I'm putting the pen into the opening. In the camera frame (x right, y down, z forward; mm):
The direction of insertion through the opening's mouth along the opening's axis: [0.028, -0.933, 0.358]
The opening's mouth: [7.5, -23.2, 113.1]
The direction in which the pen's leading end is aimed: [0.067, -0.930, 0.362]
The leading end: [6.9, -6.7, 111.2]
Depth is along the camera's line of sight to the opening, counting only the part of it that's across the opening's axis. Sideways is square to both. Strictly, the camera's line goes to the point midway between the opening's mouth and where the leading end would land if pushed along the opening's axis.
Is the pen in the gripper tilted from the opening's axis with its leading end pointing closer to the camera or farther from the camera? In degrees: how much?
0°
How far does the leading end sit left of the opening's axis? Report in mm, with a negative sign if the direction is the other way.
0.3
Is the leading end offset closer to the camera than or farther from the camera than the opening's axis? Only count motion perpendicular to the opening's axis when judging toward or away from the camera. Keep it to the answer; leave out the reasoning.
farther
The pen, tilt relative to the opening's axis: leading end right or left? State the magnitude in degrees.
right, 2°
